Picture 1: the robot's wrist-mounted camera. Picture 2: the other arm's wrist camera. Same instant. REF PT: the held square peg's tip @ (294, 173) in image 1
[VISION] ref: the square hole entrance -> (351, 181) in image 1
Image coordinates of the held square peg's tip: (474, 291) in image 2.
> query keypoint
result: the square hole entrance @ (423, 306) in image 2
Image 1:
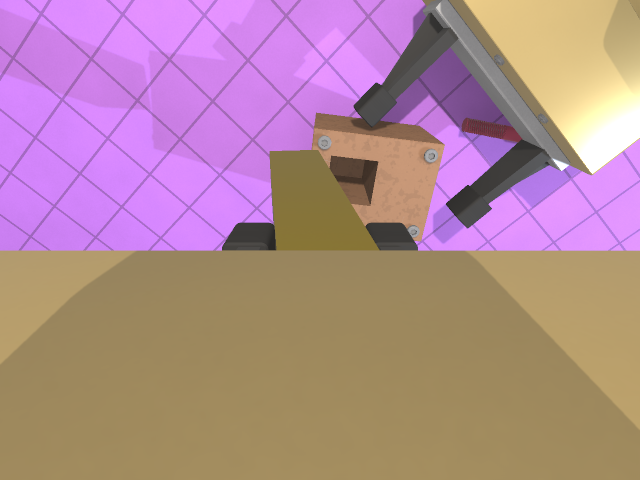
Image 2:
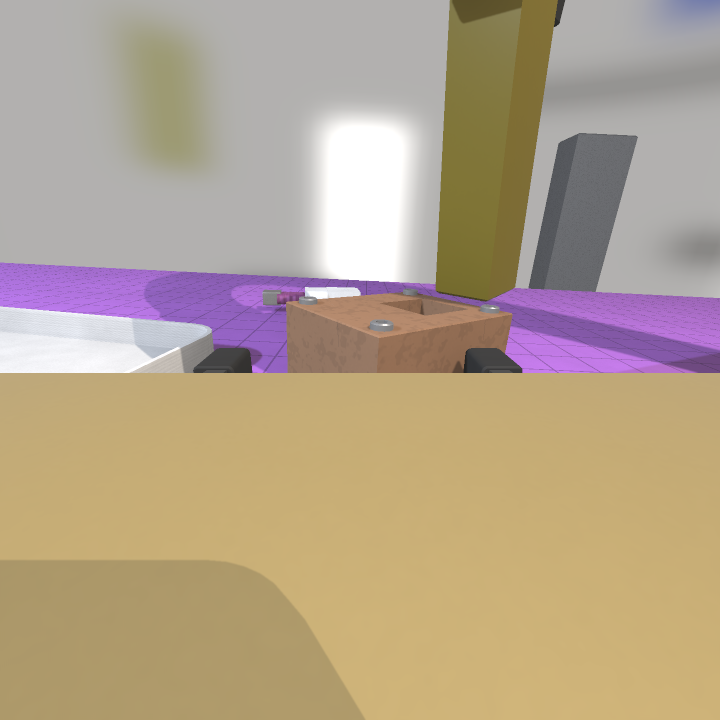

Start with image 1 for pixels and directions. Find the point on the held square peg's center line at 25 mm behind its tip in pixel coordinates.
(298, 189)

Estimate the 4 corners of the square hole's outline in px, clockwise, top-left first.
(331, 155), (378, 161), (370, 206), (325, 200)

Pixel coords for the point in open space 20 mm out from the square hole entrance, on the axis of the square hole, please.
(354, 194)

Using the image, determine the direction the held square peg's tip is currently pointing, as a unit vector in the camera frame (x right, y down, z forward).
[-0.13, -0.40, 0.91]

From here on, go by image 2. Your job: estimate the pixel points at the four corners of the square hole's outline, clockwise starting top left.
(379, 303), (421, 298), (468, 309), (425, 315)

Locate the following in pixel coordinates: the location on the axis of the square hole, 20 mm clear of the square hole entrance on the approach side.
(430, 246)

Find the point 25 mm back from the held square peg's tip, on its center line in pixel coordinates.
(481, 222)

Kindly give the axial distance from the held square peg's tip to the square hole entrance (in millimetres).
3.8

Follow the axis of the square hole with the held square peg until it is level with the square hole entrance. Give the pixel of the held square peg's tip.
(473, 301)

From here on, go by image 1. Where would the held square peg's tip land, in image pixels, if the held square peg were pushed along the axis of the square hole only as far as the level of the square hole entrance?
(294, 171)

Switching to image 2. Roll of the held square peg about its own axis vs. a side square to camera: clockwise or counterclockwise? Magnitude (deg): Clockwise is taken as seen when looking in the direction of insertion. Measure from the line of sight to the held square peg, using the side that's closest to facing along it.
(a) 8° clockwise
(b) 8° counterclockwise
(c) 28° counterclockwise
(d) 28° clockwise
d

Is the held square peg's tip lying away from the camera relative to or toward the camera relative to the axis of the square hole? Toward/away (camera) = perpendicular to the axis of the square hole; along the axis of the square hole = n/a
away

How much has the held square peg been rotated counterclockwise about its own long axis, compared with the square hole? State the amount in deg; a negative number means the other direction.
7

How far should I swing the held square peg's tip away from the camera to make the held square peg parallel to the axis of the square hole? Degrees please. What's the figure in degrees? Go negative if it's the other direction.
-7

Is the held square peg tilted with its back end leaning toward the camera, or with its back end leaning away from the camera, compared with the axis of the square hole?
toward

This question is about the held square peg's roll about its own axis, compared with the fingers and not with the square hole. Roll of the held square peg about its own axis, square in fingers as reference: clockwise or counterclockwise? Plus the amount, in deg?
0°

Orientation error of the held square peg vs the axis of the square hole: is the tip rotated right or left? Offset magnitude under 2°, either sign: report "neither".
right
